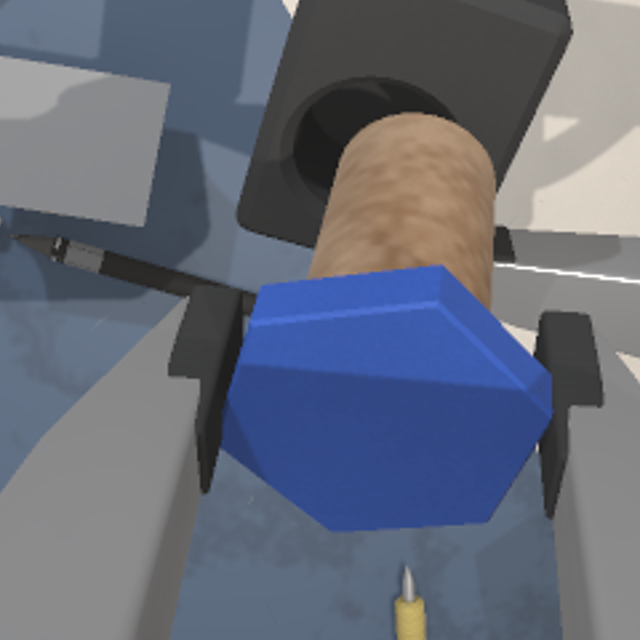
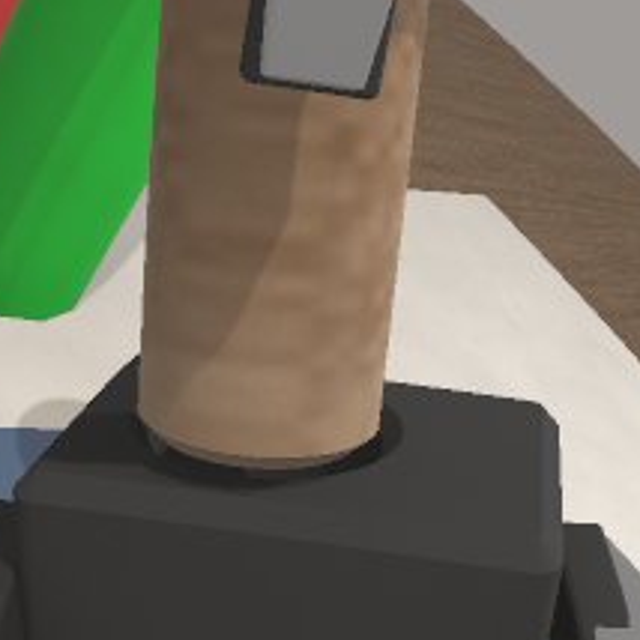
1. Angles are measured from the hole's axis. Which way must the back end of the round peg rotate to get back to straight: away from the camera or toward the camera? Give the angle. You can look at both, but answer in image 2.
Toward the camera, 3°

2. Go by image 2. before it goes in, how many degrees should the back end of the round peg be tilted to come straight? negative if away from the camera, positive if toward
+3°

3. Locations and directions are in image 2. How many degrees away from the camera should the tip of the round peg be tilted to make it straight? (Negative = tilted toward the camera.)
3°

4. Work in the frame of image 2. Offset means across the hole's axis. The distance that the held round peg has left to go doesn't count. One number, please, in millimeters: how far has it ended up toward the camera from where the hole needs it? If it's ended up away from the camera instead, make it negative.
+7 mm

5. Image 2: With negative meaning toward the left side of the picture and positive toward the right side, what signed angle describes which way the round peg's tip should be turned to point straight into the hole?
+2°

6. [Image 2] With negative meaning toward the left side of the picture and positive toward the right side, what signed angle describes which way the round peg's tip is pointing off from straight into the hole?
-2°

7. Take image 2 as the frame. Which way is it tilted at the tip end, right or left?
left

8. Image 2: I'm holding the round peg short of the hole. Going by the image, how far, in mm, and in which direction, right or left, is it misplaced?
1 mm, left
